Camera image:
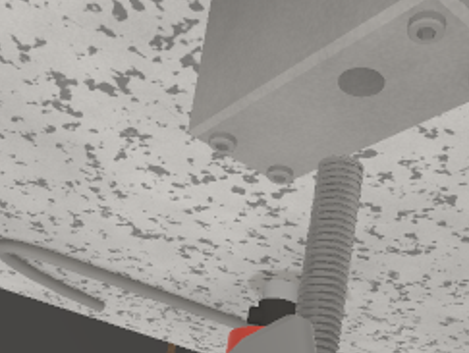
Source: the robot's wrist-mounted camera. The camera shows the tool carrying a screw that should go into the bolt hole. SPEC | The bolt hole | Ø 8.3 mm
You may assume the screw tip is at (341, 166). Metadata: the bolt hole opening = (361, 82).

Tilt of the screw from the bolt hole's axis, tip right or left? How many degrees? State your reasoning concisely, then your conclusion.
Tip at (341, 166)
30 mm back along its center line: (316, 330)
If it were straight, that would be at (320, 333)
The difference has a component of 4.1 px left
At about 6.27 px/mm, that's 4.1 / 6.27 = 0.7 mm
Its tail end leans asin(0.7 / 30) = 1° that way, so its tip points right
So: 1° right
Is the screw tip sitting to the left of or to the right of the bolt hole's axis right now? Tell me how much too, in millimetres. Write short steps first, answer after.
Tip at (341, 166), bolt hole at (361, 82)
Gap along the axis ≈ 16.6 mm
Pushed straight in, it lands at (351, 81)
Its miss has a component of 9.7 px left
Scale that way ≈ 5.76 px/mm
Offset = 9.7 / 5.76 = 1.7 mm
So: 1.7 mm left
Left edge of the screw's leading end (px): (318, 164)
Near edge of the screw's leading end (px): (342, 153)
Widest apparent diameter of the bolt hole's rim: 47 px
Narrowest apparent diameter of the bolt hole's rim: 29 px
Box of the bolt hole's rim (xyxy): [337, 67, 385, 96]
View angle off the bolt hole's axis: 54°
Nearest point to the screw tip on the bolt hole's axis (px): (351, 167)
